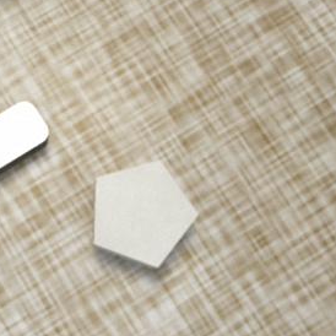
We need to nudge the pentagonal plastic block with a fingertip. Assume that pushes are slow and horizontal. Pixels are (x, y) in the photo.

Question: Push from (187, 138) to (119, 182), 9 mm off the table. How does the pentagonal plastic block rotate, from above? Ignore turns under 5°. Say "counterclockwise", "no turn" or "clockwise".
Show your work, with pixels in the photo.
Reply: In the photo, it goes mostly left.
The center of mass is at (138, 214).
The push's line passes above the center of mass.
Pushing left, above the center of mass, turns it counterclockwise.
Answer: counterclockwise
